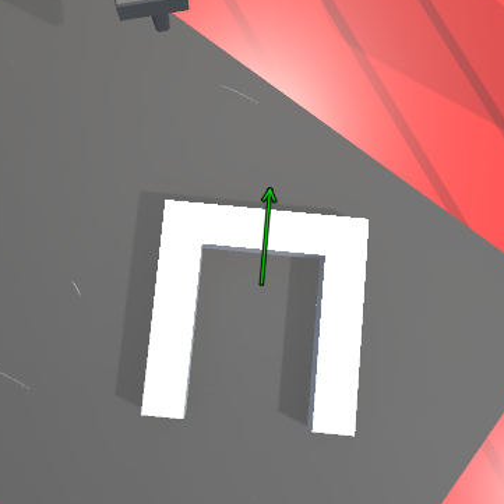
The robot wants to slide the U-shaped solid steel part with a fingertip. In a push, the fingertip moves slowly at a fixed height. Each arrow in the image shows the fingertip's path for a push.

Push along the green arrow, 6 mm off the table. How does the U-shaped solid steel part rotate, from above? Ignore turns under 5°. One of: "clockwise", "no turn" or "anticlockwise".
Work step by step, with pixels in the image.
The push goes from (261, 284) to (270, 189).
In the image, it goes mostly up.
The center of mass is at (258, 296).
The push's line passes through the center of mass.
Pushing up, through the center of mass, slides it with almost no turn.
Answer: no turn
